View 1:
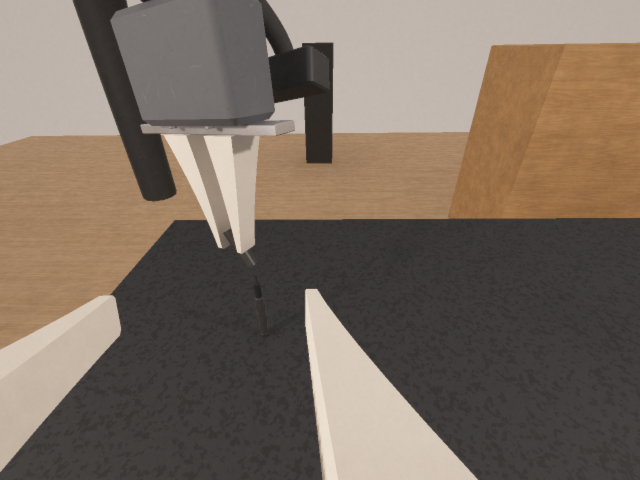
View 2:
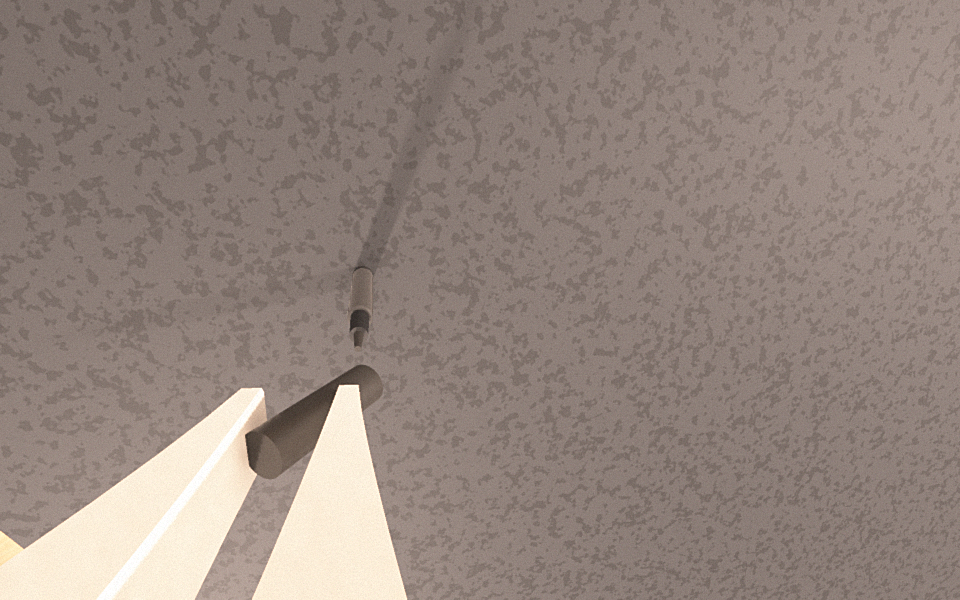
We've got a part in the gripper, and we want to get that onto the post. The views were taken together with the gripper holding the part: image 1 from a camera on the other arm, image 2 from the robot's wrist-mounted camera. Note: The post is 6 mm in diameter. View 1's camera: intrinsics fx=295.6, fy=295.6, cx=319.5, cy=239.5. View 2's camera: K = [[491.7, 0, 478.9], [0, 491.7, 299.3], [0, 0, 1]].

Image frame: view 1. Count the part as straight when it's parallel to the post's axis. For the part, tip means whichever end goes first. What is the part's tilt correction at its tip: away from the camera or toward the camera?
The tip needs 27.4° away from the camera.
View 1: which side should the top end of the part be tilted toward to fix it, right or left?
right
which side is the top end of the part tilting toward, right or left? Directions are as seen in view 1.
left
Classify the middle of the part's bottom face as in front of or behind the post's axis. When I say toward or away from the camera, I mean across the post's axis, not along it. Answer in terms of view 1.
In front
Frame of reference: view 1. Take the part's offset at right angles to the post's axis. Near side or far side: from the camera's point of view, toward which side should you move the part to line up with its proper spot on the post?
Far side
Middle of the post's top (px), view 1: (255, 274)
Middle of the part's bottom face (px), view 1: (252, 265)
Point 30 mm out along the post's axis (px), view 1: (250, 245)
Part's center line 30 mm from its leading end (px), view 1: (231, 234)
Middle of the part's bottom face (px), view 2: (366, 383)
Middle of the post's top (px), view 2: (357, 349)
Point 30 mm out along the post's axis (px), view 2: (354, 404)
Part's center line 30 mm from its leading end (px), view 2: (277, 444)
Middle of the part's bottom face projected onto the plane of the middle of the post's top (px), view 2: (367, 360)
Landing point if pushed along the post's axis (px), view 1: (254, 278)
